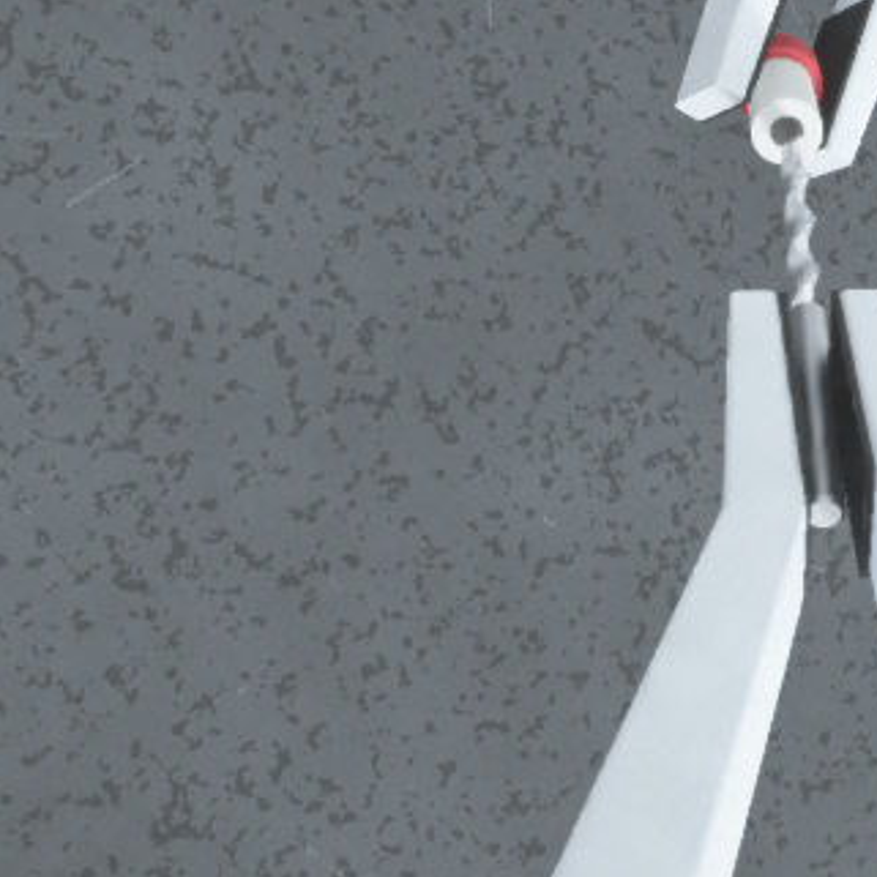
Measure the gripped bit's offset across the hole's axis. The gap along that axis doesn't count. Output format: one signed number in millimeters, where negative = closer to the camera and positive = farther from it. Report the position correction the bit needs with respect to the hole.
-1.1
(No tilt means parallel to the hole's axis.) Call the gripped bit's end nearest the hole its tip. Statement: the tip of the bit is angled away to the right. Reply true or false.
true
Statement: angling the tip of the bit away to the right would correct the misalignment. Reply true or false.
false
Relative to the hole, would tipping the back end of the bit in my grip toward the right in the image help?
Yes
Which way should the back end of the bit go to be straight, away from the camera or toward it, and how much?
Toward the camera, 9 degrees.
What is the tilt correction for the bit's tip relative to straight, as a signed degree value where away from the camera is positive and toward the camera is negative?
+9°
